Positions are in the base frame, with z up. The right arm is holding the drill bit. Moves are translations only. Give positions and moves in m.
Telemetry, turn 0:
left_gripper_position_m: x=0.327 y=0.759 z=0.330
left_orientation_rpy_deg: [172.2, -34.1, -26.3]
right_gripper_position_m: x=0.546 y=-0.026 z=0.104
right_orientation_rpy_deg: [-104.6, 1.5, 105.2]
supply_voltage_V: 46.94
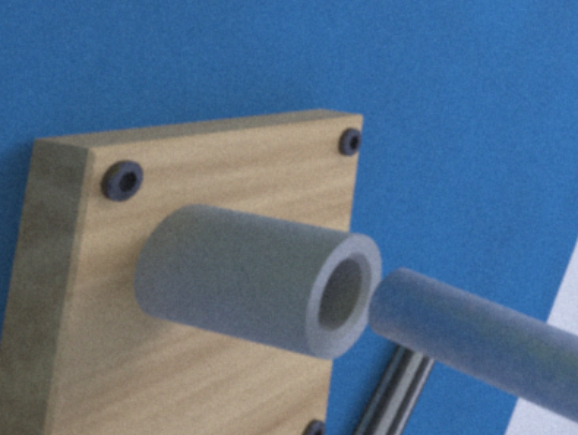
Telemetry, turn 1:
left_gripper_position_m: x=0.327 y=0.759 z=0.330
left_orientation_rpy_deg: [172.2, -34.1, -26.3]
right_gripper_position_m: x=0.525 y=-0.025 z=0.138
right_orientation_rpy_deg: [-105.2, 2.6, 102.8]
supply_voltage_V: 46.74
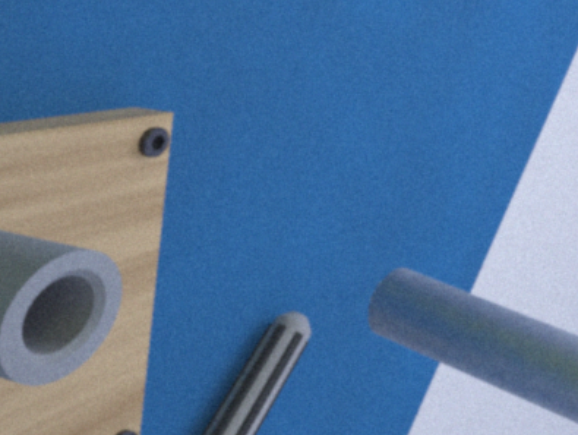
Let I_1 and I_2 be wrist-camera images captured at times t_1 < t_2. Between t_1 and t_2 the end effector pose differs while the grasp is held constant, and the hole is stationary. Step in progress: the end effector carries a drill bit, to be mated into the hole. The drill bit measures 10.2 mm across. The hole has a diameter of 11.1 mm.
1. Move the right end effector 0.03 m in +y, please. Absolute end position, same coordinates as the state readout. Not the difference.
x=0.525 y=0.005 z=0.138
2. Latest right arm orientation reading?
[-105.2, 2.6, 102.8]
